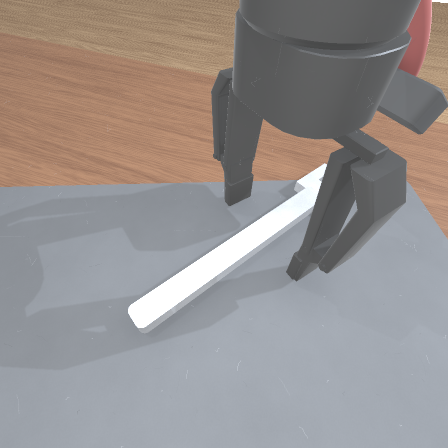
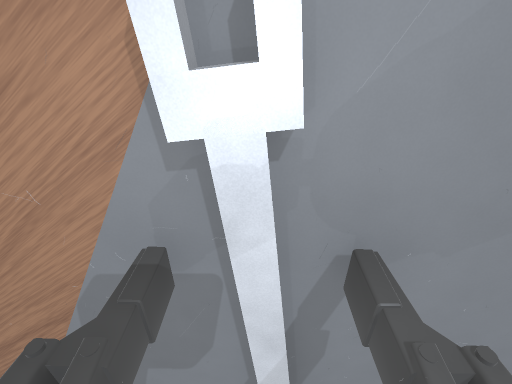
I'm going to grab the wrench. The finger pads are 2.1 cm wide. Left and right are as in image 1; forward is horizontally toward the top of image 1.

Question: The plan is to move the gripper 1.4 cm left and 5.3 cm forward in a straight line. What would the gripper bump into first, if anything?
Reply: The wrench
